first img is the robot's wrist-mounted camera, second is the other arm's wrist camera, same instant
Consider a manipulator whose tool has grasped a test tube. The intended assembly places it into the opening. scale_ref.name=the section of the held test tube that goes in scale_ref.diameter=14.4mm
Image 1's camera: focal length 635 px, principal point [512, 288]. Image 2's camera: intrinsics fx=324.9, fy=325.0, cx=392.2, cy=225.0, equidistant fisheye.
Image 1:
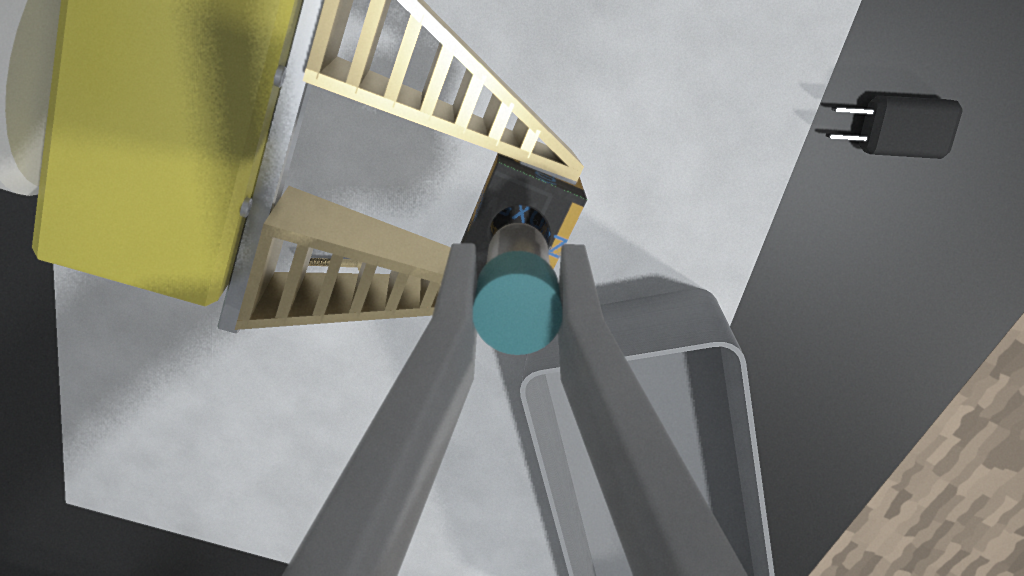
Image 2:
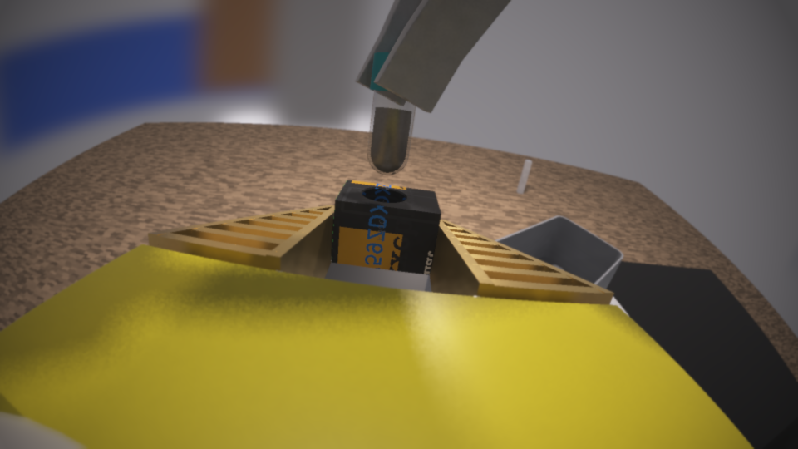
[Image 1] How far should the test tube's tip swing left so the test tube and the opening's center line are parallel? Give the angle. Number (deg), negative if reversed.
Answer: 0

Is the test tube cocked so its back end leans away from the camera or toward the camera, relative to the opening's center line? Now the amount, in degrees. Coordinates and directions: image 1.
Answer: 0°

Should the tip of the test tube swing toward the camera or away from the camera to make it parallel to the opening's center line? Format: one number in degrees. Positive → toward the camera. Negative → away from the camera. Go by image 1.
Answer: 0

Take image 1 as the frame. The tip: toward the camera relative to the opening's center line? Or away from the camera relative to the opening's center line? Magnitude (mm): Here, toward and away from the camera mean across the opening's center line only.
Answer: 0.5 mm toward

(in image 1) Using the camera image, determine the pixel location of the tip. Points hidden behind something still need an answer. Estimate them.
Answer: [518, 242]

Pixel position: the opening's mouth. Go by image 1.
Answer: [518, 234]

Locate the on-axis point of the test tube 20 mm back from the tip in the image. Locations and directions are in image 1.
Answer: [518, 273]

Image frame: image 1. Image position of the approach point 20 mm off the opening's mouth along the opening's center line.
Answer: [518, 263]

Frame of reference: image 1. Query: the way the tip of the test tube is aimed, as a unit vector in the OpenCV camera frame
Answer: [0.01, -0.41, 0.91]

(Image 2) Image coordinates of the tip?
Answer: [385, 174]

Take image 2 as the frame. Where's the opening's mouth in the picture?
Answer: [384, 194]

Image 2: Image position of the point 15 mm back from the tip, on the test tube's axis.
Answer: [390, 131]

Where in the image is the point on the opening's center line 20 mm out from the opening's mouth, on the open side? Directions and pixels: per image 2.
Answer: [391, 139]

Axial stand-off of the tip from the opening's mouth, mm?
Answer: 7.6 mm

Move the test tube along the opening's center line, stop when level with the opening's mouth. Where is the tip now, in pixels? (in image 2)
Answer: [383, 194]

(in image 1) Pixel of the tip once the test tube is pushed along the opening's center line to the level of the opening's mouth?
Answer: [518, 232]
